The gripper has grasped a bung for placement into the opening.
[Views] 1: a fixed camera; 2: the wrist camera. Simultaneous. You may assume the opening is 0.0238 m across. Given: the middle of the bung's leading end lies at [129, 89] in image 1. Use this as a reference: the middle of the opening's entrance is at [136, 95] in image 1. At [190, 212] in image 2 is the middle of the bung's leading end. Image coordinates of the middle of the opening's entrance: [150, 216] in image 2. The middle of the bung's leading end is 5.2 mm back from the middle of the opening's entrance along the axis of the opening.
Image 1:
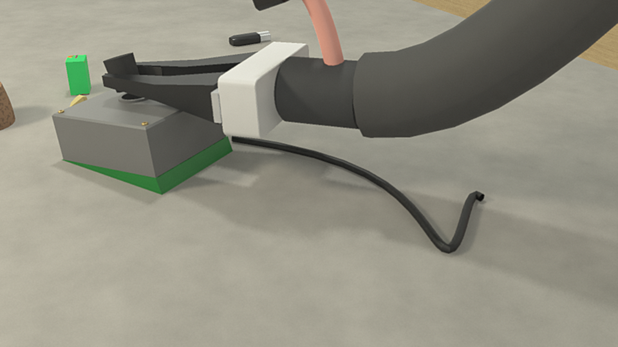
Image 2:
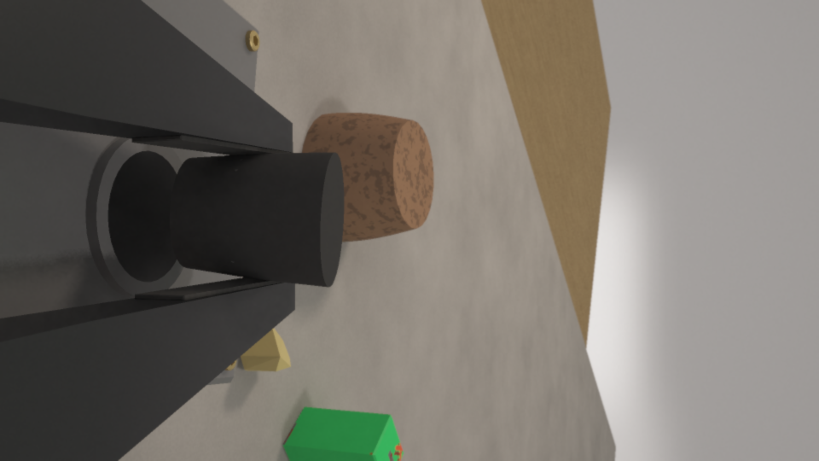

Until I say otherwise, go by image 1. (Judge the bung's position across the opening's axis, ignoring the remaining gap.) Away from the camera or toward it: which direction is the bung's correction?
Toward the camera.

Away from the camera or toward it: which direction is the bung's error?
Away from the camera.

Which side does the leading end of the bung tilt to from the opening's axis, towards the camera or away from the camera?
towards

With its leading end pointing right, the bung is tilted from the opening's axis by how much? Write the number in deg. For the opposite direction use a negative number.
7

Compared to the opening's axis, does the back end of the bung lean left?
yes
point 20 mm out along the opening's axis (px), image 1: [131, 71]
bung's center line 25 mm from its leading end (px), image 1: [118, 59]
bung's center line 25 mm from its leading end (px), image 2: [323, 219]
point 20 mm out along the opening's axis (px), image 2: [250, 216]
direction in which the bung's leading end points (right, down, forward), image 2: [-1.00, -0.05, 0.07]
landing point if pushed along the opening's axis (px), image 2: [166, 212]
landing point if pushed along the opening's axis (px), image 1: [130, 95]

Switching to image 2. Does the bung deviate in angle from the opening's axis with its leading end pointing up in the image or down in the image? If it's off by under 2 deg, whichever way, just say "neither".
up

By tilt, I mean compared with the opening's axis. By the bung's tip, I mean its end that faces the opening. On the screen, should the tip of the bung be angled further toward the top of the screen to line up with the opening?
No

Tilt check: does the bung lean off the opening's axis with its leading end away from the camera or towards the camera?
towards

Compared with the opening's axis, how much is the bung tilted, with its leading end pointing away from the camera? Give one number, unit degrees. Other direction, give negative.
-12

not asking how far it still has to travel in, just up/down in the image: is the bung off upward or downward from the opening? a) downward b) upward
b
